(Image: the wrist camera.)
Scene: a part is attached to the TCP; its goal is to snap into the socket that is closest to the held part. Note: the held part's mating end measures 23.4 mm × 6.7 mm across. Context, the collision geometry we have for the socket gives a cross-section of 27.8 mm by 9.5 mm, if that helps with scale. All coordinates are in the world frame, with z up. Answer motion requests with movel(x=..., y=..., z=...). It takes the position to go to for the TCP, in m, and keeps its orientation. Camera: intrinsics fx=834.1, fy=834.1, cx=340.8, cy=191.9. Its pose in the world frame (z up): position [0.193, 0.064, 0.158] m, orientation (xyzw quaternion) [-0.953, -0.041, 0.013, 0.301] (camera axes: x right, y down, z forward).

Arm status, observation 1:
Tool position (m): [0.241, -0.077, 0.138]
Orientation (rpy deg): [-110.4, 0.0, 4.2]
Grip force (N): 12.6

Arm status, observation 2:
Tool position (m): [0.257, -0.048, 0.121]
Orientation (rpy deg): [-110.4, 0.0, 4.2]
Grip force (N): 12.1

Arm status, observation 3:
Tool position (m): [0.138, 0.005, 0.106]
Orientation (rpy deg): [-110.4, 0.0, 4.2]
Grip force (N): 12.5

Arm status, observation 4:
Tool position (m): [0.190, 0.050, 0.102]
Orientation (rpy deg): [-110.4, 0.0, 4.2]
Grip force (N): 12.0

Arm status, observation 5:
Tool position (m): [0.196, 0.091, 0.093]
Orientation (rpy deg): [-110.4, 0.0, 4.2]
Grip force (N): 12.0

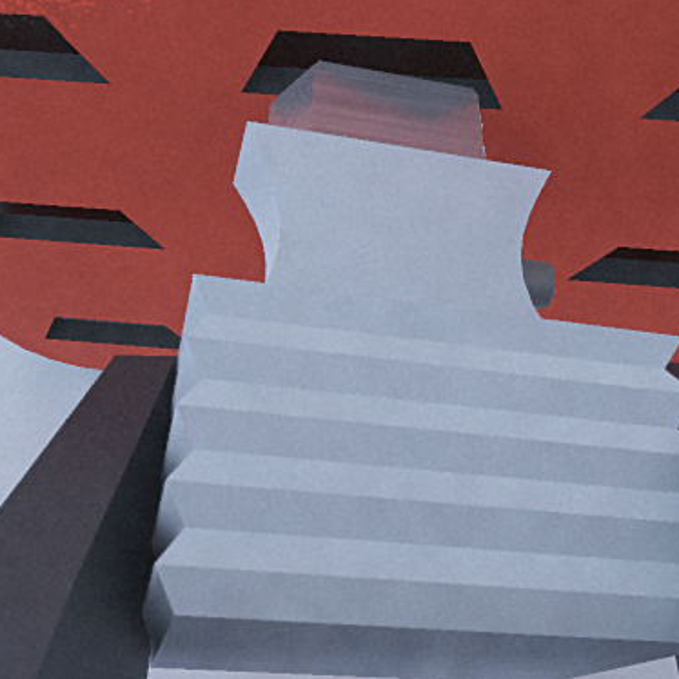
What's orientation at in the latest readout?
[-110.4, 0.0, 4.2]
